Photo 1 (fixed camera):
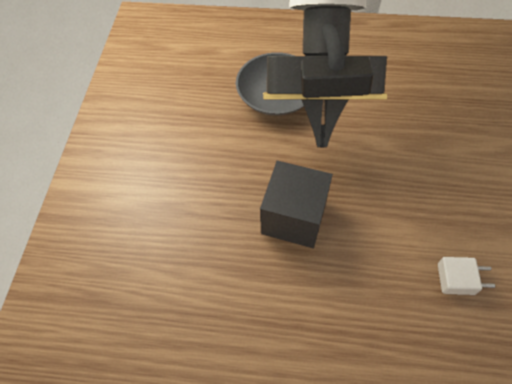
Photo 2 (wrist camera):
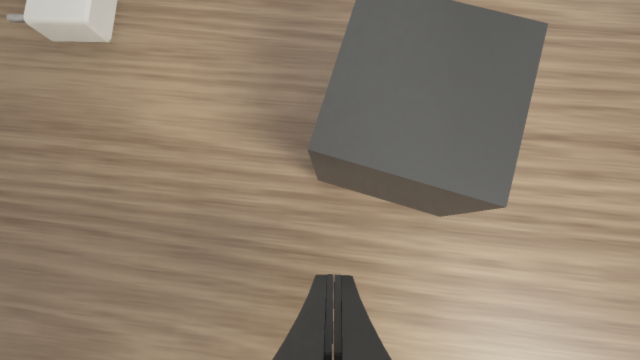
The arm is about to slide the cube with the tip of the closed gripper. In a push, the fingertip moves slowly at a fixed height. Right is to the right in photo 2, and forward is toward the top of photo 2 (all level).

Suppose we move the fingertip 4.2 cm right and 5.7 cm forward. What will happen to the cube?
It slides, and turns counterclockwise by about 25° (seen from above).

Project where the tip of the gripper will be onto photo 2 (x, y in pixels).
(453, 111)

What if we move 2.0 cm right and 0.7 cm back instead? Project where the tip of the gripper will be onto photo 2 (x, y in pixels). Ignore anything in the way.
(396, 305)

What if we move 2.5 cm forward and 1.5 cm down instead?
(333, 207)

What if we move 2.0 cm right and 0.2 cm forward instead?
(397, 275)

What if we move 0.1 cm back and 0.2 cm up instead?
(333, 283)

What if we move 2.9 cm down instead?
(334, 270)
